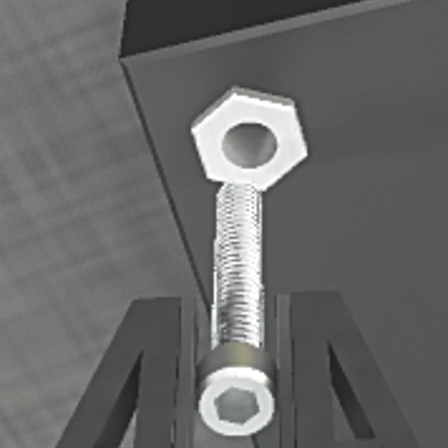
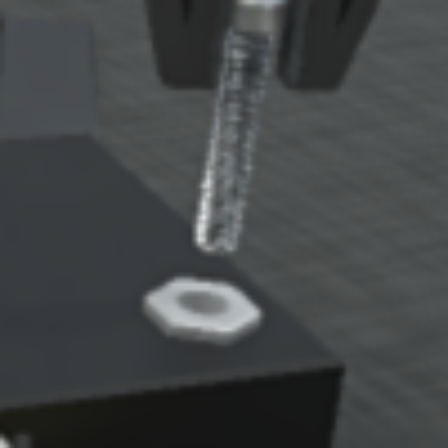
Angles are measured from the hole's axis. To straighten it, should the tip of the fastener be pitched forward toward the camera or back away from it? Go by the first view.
The tip should be pitched forward toward the camera.

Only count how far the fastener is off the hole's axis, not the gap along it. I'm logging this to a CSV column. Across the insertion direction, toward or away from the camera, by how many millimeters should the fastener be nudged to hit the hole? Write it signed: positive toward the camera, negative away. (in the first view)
2.1

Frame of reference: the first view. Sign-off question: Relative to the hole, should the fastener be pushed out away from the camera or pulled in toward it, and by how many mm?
In toward the camera, 2.1 mm

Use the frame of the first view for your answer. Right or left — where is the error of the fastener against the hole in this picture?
Left

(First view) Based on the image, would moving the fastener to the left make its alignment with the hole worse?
Yes

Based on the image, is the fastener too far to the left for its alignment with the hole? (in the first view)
Yes
